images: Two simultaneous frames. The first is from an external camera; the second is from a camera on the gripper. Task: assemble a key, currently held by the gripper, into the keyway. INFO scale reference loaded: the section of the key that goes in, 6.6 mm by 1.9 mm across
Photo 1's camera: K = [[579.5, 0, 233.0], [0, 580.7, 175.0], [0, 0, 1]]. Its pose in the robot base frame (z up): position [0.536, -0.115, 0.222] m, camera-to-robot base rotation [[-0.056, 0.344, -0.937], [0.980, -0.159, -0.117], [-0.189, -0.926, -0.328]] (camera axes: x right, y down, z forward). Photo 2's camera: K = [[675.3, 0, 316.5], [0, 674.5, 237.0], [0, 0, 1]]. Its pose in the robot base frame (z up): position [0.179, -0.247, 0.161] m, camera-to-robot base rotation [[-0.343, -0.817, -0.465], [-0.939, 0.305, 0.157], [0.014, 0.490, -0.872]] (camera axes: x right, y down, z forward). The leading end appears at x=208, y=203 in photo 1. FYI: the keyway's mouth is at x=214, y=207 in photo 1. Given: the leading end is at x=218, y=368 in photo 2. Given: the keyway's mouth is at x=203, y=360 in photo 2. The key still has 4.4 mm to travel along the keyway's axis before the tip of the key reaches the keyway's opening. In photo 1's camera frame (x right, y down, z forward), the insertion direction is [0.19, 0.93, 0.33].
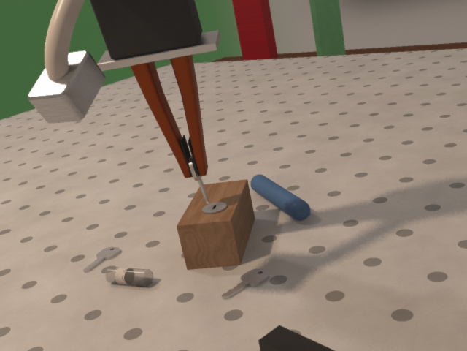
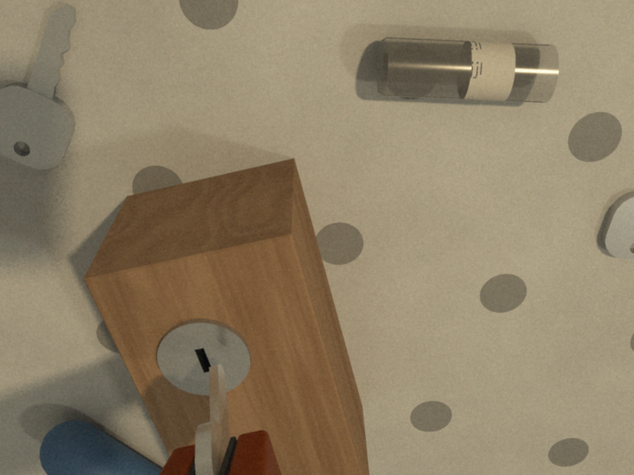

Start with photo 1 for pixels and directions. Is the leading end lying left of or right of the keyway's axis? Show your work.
Leading end at x=208, y=203, keyway at x=214, y=207
Gap along the axis ≈ 4.4 mm
Pushed straight in, it lands at x=209, y=208
Its miss has a component of 4.9 px left
Scale that way ≈ 1.2 px/mm
Offset = 4.9 / 1.2 = 4.1 mm
Final answer: left
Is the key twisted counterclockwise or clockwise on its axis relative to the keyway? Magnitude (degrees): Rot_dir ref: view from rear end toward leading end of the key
counterclockwise, 2°
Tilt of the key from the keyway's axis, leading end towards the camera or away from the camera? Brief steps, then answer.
If it were straight, the key would be seen about 69° from end-on
It's seen about 72° from end-on
Its rear end leans 72 - 69 = 3° away from the camera, so its leading end points towards the camera
Final answer: towards
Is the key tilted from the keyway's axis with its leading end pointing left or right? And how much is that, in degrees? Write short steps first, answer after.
Leading end at x=208, y=203
30 mm back along its center line: x=196, y=170
If it were straight, that would be at x=200, y=169
The difference has a component of 4.7 px left
At about 1.23 px/mm, that's 4.7 / 1.23 = 3.8 mm
Its rear end leans asin(3.8 / 30) = 7° that way, so its leading end points right
Final answer: right, 7°
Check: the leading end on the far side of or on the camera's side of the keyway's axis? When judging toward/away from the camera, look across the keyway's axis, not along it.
far side
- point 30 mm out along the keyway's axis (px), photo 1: x=207, y=173
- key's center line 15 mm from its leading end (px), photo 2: x=220, y=416
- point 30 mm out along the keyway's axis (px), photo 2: x=182, y=465
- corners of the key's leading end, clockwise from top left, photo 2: x=212, y=366, x=221, y=363, x=224, y=370, x=215, y=373
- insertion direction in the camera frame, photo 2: [-0.01, -0.49, 0.87]
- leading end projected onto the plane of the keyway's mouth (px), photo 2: x=220, y=355
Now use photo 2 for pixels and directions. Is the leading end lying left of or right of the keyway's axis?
right
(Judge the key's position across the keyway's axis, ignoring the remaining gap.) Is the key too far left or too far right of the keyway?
right
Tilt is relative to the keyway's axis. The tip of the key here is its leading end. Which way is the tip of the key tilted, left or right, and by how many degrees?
Left, 7 degrees
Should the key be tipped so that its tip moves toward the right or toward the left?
Its tip should move toward the right.
